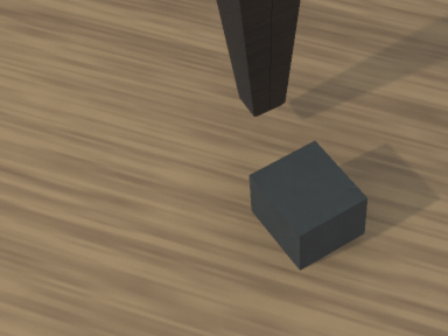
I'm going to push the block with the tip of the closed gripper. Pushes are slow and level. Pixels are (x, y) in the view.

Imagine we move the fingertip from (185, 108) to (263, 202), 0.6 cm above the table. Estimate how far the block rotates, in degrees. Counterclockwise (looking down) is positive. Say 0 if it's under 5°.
8
